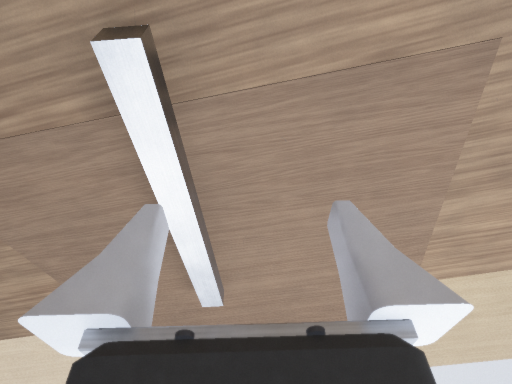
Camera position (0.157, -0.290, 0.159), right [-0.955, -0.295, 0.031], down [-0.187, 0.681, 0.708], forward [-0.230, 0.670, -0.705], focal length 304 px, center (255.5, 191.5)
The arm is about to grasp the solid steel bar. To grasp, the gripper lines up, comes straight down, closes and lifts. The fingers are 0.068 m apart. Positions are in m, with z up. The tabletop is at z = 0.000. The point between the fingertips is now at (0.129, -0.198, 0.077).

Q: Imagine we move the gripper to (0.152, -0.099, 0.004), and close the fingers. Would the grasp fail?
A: No

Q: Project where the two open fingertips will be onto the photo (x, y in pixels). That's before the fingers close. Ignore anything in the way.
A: (139, 219) and (227, 217)

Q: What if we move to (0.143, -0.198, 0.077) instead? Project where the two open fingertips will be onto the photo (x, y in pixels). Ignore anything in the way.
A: (130, 210) and (299, 207)

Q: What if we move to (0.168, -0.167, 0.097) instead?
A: (50, 285) and (219, 280)

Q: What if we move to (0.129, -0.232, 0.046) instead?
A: (187, 106) and (351, 105)
